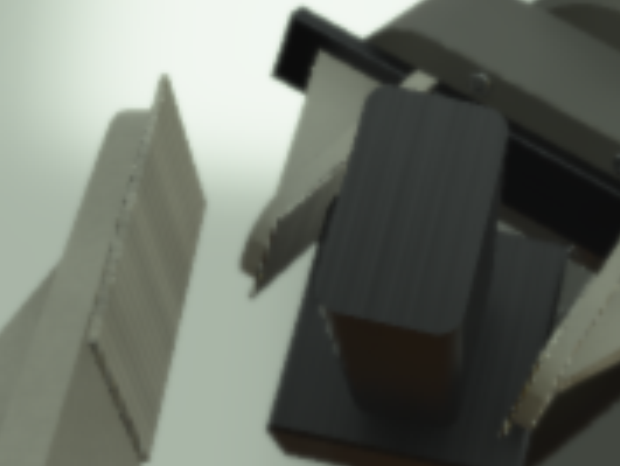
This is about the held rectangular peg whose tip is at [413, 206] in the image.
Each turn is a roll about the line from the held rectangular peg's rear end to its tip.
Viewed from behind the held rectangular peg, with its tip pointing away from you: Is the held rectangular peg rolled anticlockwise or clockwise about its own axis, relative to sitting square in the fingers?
Clockwise
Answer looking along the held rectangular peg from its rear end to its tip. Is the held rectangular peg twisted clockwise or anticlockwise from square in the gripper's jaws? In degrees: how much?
Clockwise, 16.9 degrees
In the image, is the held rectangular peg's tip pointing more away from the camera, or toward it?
Toward
